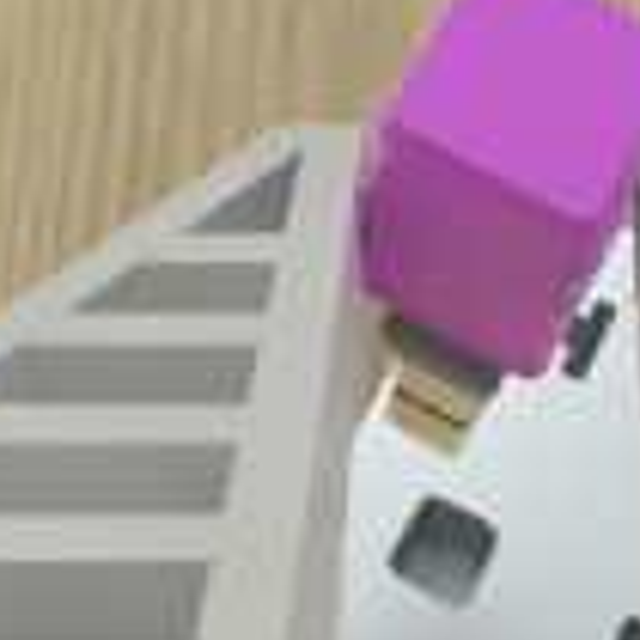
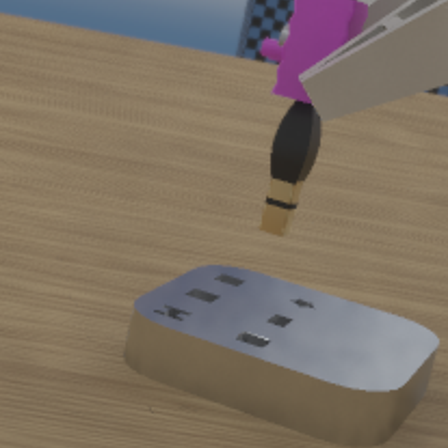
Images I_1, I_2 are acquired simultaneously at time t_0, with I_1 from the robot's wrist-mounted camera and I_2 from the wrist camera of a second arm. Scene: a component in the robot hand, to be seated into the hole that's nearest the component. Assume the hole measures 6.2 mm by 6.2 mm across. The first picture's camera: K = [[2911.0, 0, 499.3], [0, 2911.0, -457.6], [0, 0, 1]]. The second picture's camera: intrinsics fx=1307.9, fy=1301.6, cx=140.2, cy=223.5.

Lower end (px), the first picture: [437, 405]
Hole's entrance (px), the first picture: [444, 549]
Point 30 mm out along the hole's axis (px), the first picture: [454, 382]
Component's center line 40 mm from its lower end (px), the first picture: [517, 149]
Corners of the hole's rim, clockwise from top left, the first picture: [425, 490], [503, 531], [462, 609], [384, 568]
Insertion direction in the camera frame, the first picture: [-0.04, 0.62, 0.79]
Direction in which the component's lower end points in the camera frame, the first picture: [-0.12, 0.58, 0.81]
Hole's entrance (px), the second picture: [253, 339]
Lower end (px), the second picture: [273, 232]
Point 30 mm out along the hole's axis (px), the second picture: [284, 203]
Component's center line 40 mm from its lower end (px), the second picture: [323, 38]
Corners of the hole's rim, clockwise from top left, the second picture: [234, 338], [244, 331], [272, 340], [262, 347]
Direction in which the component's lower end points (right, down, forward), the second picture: [-0.23, 0.96, 0.18]
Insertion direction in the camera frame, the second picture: [-0.19, 0.95, 0.26]
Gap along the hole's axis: 0.024 m
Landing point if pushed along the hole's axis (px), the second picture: [249, 340]
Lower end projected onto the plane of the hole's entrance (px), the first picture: [431, 535]
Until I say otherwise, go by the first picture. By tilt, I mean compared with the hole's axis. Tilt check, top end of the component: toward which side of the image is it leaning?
Right
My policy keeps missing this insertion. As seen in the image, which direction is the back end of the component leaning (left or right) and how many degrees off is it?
Right, 5 degrees
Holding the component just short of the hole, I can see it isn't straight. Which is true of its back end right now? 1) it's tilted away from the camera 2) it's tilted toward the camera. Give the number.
2
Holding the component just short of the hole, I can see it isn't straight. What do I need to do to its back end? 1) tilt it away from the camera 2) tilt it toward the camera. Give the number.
1
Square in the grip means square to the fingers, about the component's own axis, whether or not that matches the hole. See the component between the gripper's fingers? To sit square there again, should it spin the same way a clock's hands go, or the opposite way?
It should spin the opposite way to a clock's hands, by 27°.
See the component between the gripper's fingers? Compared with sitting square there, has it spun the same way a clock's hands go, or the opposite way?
It has spun the same way as a clock's hands, by 27°.
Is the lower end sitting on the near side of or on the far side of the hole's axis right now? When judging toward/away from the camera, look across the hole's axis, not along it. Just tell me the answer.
Far side
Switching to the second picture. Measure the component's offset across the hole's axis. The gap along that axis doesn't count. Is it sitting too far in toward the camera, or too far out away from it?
Too far in toward the camera
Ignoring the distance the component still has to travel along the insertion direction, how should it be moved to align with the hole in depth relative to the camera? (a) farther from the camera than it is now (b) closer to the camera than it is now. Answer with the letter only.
a
